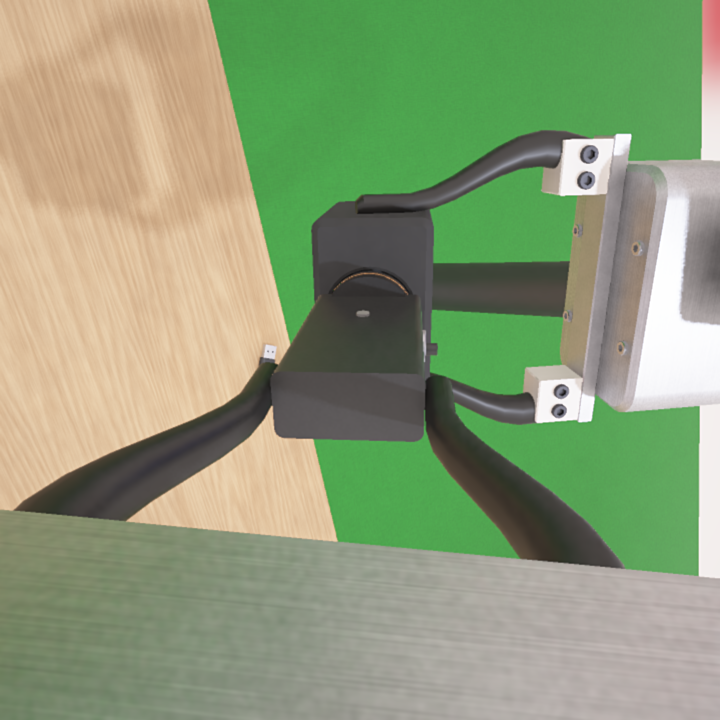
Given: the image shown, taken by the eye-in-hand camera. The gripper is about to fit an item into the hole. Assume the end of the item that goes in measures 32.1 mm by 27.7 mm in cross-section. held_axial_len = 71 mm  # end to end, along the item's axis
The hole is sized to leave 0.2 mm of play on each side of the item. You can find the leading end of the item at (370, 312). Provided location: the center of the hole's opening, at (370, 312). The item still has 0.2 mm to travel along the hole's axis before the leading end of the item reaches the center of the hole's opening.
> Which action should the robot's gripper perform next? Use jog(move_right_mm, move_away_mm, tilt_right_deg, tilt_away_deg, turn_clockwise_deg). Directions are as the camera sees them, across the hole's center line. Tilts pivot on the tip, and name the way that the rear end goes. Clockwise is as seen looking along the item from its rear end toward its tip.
jog(0.0, 0.1, 0, 0, 0)

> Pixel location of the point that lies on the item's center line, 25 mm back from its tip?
(364, 337)

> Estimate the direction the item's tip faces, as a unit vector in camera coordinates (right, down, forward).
[0.08, -0.36, 0.93]

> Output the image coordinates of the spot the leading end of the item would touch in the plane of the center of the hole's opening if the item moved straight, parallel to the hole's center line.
(370, 312)

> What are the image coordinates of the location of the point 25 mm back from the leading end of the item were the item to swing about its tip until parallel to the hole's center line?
(364, 337)
